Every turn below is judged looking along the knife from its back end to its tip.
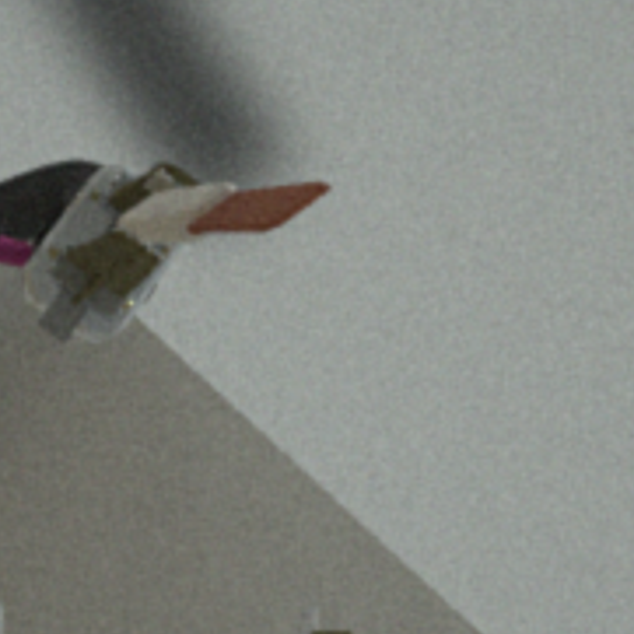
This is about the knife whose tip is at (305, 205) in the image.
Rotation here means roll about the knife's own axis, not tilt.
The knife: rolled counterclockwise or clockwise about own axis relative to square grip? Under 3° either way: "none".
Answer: counterclockwise
